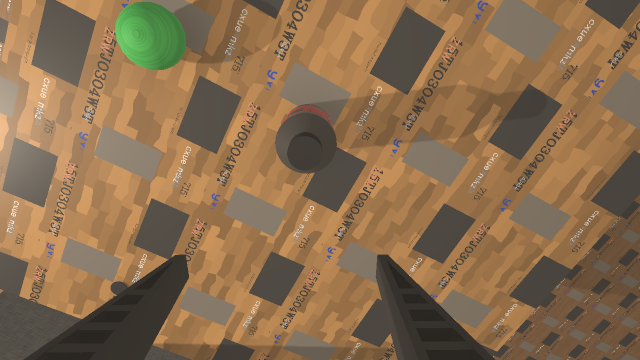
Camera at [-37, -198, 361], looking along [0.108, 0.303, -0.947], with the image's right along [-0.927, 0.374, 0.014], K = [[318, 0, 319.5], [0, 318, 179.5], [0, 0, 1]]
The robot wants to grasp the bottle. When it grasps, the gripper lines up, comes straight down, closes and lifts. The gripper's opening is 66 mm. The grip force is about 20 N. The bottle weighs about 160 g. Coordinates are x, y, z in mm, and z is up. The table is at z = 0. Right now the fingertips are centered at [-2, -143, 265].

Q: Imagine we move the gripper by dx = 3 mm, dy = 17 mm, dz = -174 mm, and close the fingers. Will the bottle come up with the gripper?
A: No

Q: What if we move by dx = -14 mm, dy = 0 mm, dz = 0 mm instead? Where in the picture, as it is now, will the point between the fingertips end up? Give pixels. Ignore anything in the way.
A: [318, 252]

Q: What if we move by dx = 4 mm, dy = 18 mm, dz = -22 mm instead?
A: [295, 271]

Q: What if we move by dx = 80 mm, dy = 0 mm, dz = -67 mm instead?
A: [166, 244]

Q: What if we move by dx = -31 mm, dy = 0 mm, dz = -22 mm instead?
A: [358, 208]
